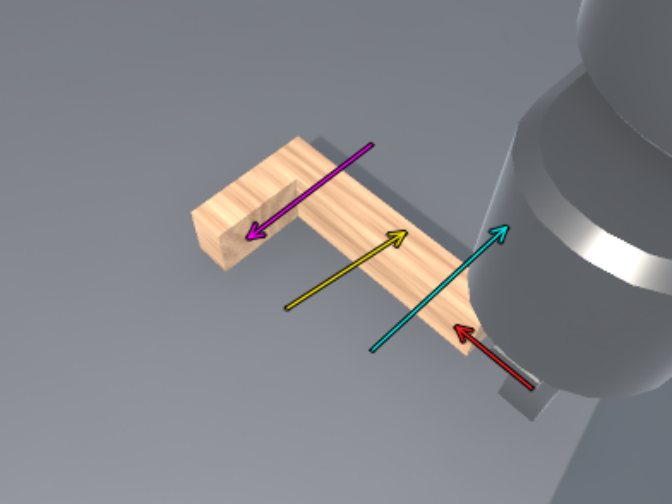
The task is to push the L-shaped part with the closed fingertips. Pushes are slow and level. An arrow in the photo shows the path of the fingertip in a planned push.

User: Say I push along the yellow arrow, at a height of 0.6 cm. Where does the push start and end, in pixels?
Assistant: From (287, 308) to (404, 232)

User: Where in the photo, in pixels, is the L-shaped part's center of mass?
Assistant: (342, 233)

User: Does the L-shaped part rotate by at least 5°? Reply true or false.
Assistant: true
